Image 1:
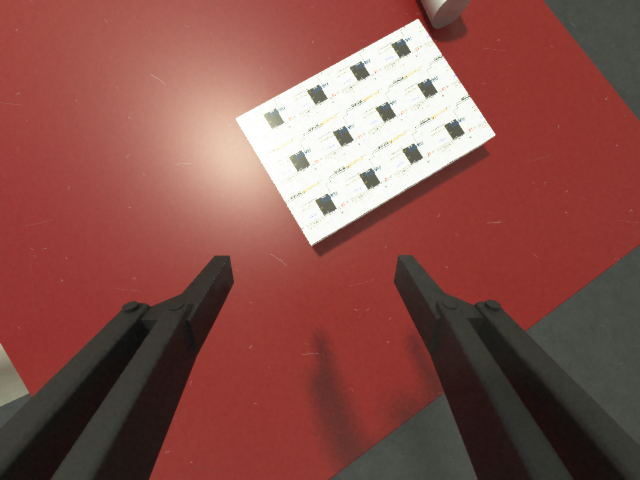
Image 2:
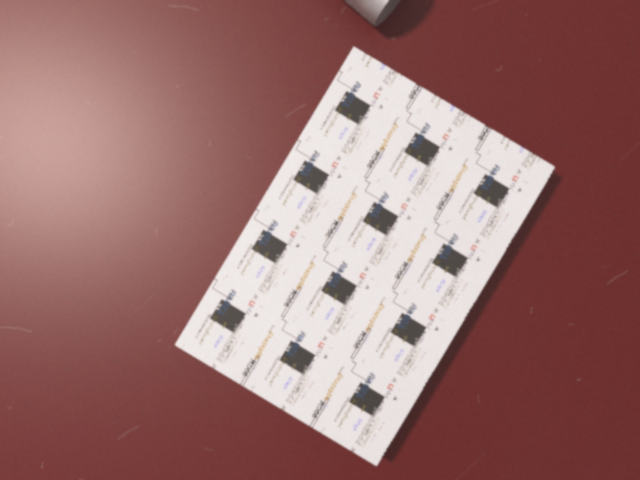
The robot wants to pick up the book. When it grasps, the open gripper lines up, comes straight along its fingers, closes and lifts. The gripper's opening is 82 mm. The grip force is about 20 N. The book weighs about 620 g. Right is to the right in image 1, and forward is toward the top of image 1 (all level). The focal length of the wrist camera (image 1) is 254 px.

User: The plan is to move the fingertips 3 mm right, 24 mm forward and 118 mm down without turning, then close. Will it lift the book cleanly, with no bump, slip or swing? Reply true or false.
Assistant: false
